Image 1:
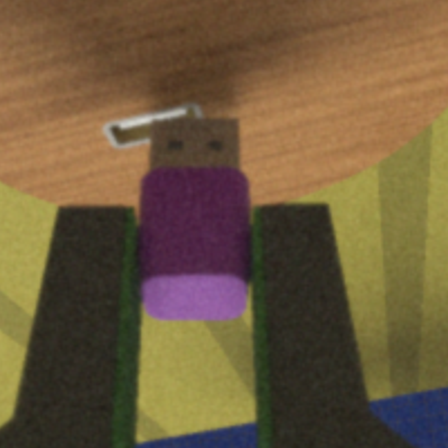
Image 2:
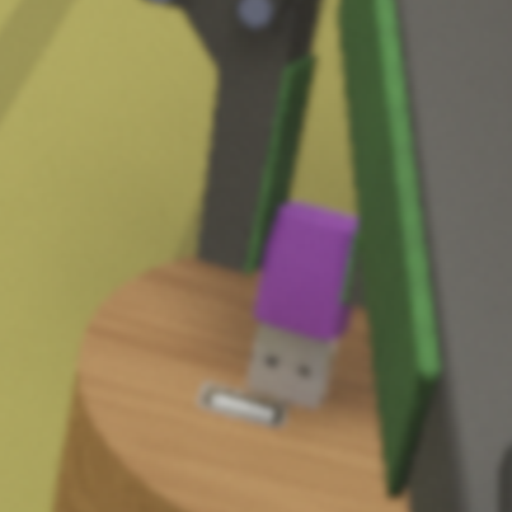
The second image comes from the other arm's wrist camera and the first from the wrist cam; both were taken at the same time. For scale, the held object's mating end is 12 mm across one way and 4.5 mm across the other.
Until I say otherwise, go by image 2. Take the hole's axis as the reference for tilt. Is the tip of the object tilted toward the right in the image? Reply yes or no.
yes
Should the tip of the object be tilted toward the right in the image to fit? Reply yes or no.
no
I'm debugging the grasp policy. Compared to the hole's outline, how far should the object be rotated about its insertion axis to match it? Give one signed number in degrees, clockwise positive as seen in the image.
-12.3°
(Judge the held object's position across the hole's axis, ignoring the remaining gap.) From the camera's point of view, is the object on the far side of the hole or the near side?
The far side
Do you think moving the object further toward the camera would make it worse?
No
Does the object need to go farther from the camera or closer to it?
Closer to the camera, by 1.3 mm.
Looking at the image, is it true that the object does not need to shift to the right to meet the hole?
Yes
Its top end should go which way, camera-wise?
Toward the camera.
